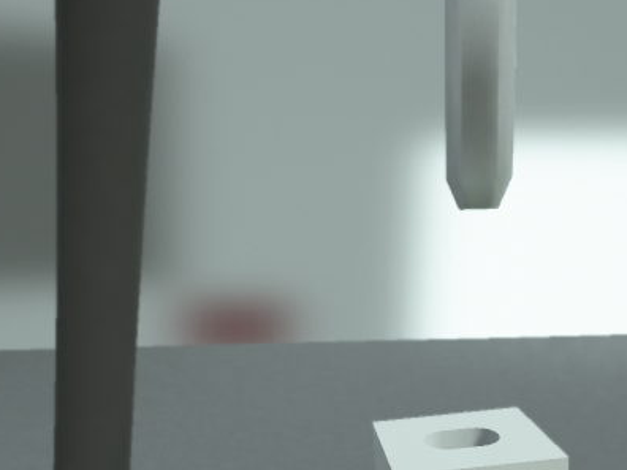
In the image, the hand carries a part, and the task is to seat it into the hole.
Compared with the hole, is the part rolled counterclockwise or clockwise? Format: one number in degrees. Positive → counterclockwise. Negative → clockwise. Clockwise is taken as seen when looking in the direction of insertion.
-16

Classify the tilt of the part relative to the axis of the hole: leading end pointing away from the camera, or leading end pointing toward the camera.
Toward

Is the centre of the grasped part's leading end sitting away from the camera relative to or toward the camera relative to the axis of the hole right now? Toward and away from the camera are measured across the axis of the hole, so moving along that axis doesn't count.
Away

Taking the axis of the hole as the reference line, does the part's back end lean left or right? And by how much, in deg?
2° right

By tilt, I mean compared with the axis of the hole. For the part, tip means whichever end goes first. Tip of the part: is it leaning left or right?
Left.
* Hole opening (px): x=461, y=438
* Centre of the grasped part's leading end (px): x=478, y=209
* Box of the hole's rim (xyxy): [424, 427, 499, 449]
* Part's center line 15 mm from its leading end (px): x=479, y=87
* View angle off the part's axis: 88°
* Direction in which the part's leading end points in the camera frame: [0.04, 0.98, 0.21]
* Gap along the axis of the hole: 28.9 mm
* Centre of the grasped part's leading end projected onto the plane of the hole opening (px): x=483, y=417
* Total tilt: 3°
